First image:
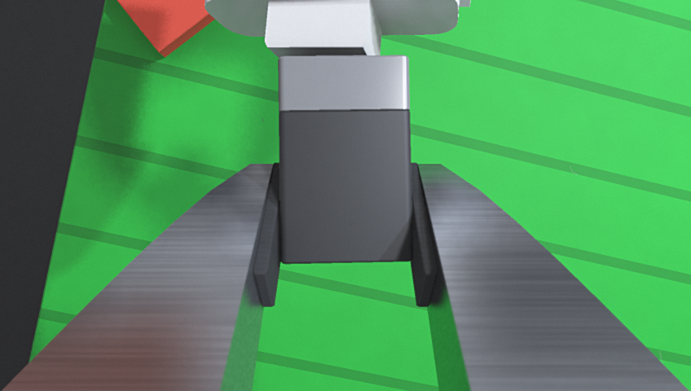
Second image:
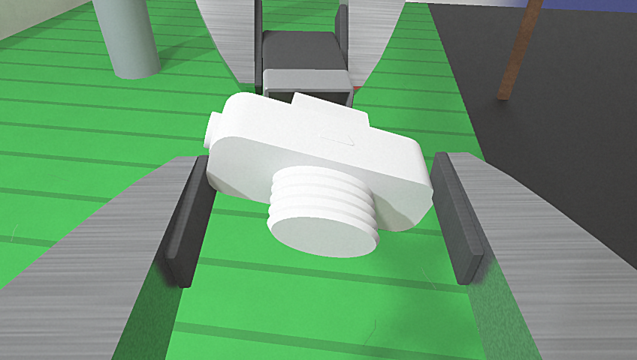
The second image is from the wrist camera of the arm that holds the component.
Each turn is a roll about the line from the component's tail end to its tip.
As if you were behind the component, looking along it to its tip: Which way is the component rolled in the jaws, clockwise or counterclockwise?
clockwise

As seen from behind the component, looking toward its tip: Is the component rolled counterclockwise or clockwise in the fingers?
clockwise

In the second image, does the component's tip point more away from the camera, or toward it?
away
